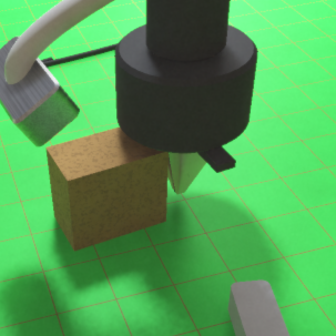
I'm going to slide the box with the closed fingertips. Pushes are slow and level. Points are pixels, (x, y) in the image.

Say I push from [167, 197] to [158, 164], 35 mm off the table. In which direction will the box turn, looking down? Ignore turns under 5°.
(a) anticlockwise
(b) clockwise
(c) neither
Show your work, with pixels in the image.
In the image, it goes mostly up.
The center of mass is at [108, 185]. Projected to the push's height, it's at [107, 177].
The push's line passes right of the center of mass.
Pushing up, right of the center of mass, turns it counterclockwise.
Answer: a
